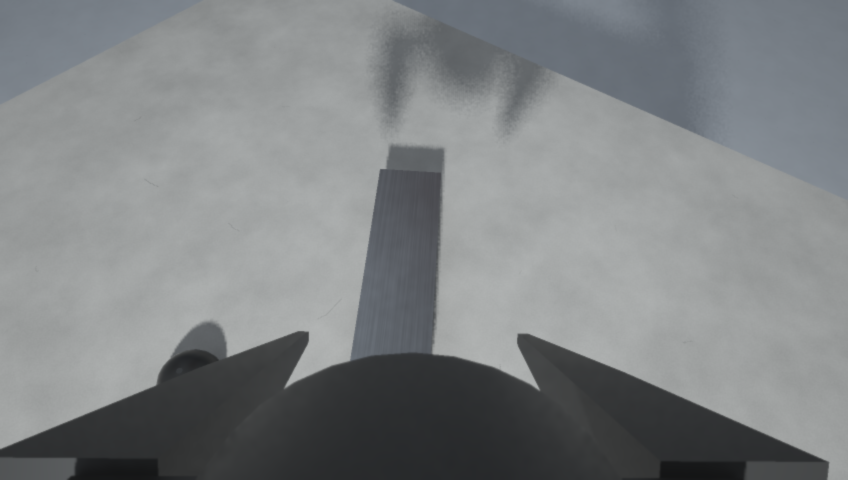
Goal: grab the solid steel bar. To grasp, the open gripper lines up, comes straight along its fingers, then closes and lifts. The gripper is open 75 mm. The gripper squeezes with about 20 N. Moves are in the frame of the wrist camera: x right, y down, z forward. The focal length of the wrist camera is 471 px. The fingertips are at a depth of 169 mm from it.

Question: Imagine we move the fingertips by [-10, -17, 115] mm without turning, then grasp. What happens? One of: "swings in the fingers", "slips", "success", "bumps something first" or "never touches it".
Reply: slips

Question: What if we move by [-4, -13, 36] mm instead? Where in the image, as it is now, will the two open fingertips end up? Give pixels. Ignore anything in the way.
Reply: [320, 289] and [492, 291]

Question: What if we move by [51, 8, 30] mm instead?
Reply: [448, 341] and [624, 343]
